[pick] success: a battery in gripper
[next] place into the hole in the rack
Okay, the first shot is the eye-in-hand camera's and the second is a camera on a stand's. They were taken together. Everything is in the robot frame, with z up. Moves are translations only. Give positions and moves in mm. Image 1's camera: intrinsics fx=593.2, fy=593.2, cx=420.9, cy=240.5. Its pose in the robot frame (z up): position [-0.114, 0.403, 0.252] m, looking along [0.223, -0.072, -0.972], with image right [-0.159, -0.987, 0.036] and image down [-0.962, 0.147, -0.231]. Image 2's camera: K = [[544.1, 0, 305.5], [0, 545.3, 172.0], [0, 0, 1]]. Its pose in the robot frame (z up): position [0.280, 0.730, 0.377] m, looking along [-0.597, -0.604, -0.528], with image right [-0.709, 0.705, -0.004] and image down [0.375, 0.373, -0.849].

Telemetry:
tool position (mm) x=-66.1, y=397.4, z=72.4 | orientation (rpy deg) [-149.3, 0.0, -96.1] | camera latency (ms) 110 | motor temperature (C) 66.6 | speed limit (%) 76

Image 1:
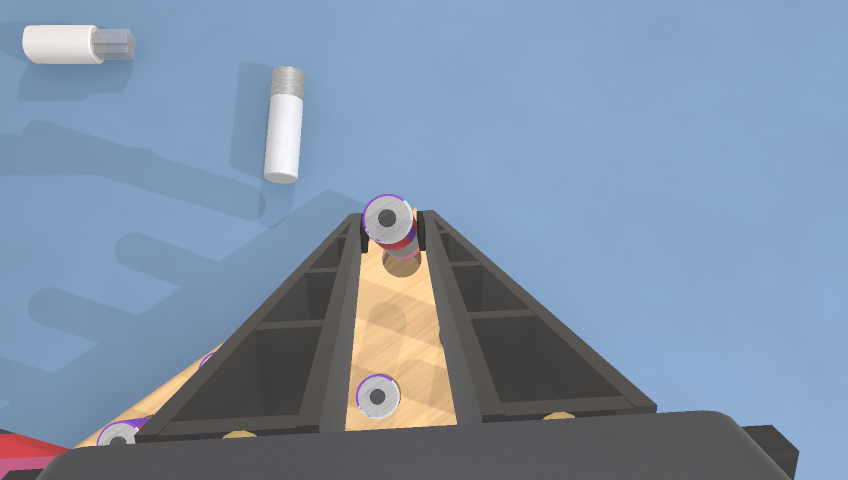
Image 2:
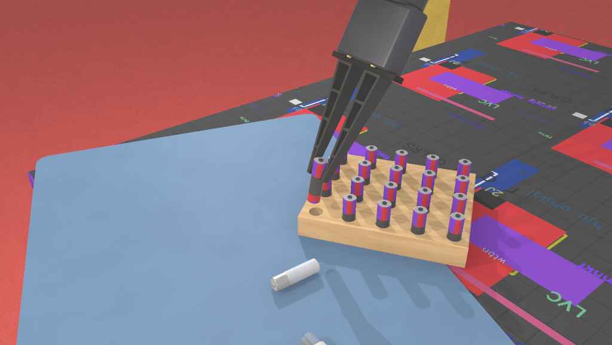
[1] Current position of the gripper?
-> x=-66.1, y=397.4, z=72.4
